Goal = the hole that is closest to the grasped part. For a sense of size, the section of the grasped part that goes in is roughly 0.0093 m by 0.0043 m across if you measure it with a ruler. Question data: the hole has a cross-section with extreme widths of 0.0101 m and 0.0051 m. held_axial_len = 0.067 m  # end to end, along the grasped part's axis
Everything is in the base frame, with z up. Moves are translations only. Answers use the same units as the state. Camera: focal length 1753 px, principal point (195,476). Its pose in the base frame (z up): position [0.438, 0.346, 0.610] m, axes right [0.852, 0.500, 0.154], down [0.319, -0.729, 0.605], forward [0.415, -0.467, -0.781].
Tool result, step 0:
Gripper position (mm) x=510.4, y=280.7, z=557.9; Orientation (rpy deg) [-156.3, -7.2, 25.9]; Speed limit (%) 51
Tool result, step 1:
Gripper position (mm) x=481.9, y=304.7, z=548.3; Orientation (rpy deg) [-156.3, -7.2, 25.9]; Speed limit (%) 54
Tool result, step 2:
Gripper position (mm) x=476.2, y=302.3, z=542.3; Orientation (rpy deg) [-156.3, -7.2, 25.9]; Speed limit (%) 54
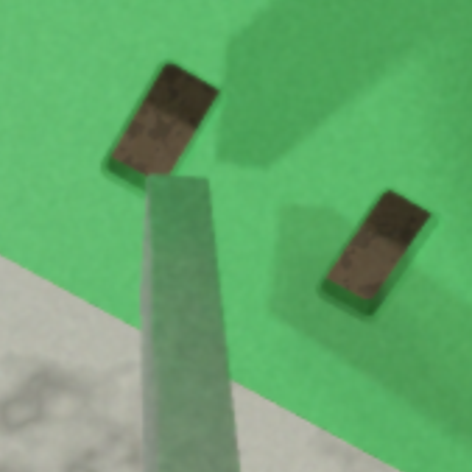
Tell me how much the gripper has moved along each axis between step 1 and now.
x=-5.7, y=-2.4, z=-6.0
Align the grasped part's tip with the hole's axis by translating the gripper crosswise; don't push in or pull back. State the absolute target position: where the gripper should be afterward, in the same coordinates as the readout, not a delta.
x=473.3, y=304.4, z=541.6
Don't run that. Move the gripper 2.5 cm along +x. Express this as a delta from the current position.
x=25.0, y=0.0, z=0.0
